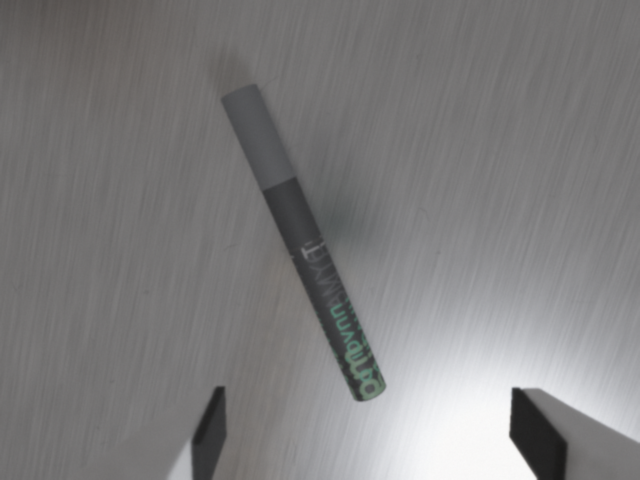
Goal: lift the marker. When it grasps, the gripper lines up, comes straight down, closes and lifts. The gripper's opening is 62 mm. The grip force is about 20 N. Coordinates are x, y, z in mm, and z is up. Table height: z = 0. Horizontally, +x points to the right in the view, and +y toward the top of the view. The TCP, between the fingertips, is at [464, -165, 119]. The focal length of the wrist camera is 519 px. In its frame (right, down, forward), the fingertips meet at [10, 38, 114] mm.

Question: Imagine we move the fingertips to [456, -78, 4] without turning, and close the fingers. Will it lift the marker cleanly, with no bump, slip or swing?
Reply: No

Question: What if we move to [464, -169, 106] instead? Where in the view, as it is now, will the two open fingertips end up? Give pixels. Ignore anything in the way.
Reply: [236, 403] and [489, 404]

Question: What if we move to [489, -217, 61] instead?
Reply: [334, 470] and [513, 471]
